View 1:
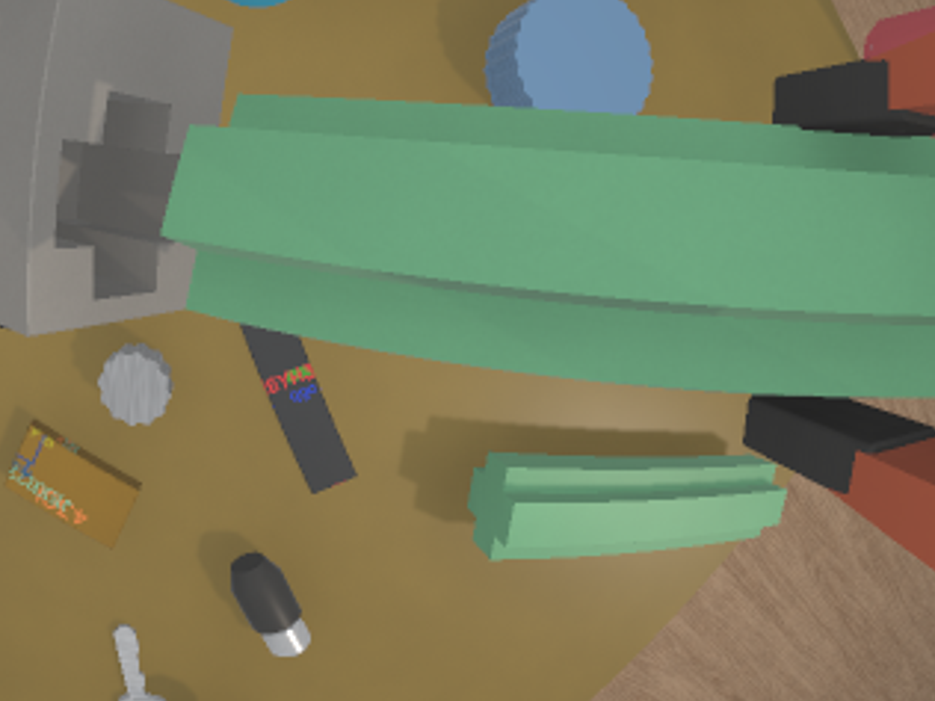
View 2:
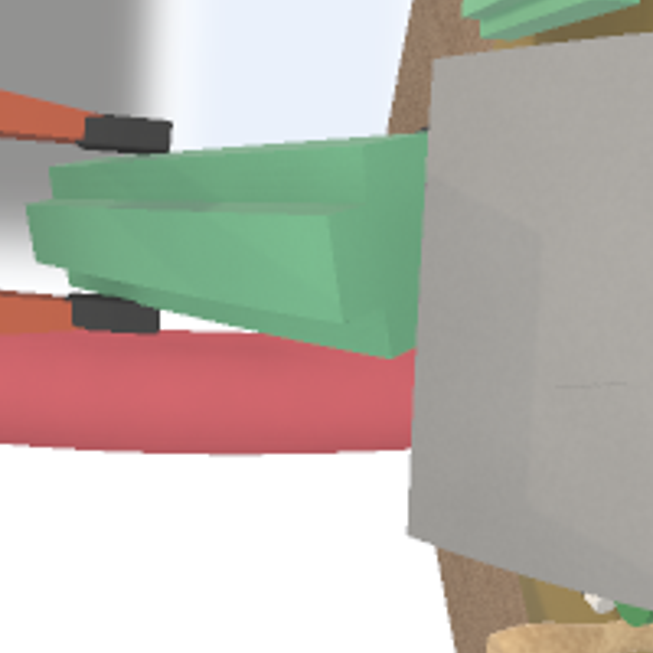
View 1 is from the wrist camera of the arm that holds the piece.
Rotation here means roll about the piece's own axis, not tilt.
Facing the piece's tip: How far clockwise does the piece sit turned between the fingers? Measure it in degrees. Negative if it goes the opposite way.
-16
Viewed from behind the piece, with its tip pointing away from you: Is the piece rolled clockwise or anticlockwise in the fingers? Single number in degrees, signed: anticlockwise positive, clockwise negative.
-16
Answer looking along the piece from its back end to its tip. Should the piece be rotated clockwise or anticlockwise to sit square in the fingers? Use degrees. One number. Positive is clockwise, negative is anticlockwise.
-16
